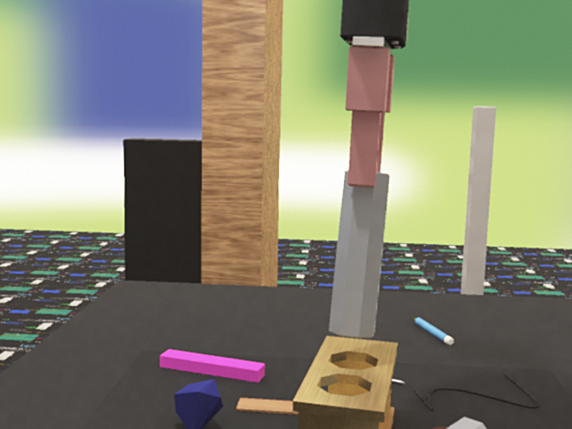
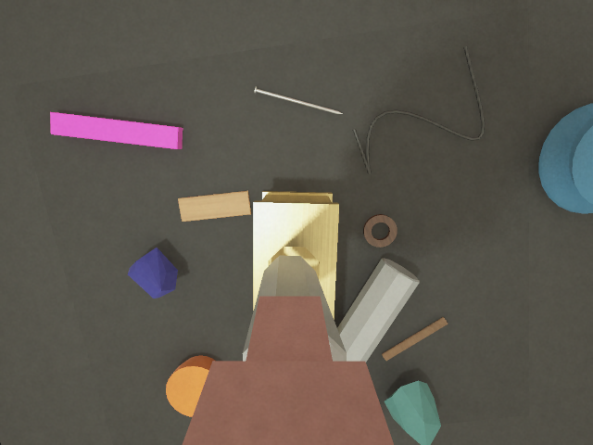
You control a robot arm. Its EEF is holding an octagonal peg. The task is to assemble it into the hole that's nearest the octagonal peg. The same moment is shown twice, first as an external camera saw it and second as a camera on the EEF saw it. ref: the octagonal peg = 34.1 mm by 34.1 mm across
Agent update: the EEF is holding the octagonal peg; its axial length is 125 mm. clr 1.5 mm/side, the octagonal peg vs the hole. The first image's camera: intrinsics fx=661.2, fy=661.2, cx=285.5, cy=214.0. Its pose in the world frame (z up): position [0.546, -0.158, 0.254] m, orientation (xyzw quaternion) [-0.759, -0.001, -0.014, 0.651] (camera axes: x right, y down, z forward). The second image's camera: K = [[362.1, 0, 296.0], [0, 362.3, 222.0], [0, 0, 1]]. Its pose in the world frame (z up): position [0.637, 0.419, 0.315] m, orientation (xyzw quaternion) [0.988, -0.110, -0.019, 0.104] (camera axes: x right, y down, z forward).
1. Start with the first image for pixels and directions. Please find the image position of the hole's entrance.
[353, 360]
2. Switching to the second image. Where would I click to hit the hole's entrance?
[293, 271]
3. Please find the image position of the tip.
[289, 280]
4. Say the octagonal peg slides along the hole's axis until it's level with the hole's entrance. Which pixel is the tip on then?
[290, 269]
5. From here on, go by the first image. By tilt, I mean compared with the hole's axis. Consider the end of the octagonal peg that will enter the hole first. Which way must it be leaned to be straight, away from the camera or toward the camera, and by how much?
Away from the camera, 7°
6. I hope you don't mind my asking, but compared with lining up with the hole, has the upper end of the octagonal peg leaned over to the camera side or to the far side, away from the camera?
Far side
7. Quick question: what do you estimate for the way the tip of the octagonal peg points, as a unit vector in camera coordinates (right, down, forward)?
[-0.09, 0.99, 0.04]
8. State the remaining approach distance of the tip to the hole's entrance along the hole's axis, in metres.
0.0215 m
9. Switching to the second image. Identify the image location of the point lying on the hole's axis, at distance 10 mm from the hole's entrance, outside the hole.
[293, 276]
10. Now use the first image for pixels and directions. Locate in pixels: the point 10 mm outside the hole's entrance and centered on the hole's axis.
[353, 347]
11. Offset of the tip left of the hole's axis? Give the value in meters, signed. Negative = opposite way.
0.0021
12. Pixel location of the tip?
[351, 332]
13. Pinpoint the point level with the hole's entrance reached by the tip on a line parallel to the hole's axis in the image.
[350, 359]
